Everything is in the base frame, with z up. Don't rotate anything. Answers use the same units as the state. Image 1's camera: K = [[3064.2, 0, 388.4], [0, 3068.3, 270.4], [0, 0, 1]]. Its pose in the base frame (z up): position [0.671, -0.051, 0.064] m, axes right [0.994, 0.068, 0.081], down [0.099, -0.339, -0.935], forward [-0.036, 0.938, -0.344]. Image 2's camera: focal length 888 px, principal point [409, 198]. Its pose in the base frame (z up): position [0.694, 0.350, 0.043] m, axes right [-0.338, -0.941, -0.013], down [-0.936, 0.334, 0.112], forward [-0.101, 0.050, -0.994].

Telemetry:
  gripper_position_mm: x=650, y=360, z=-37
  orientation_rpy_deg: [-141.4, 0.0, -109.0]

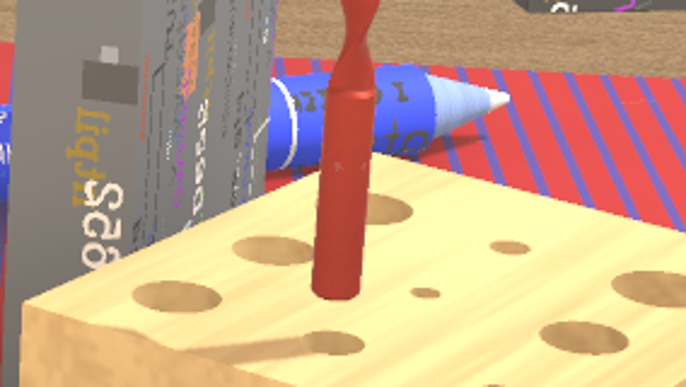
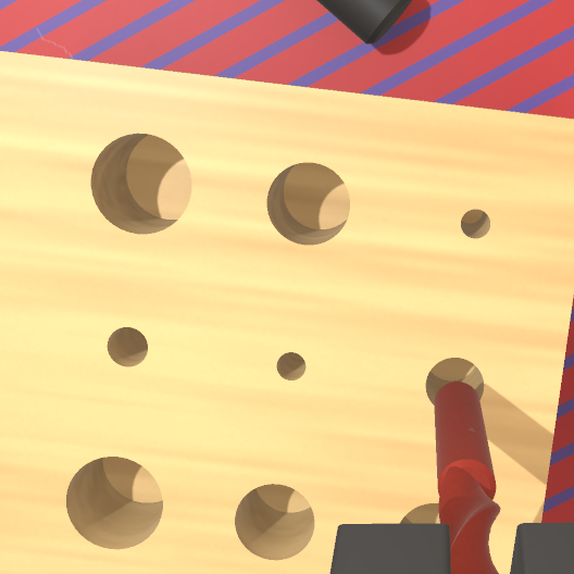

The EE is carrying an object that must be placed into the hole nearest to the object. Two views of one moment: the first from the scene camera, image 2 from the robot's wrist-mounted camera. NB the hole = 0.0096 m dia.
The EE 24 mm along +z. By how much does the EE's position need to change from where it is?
x=0, y=0, z=24
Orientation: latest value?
[-141.4, 0.0, -109.0]
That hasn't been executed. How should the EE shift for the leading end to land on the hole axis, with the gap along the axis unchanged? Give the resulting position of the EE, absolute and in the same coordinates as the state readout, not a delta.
x=650, y=360, z=-37
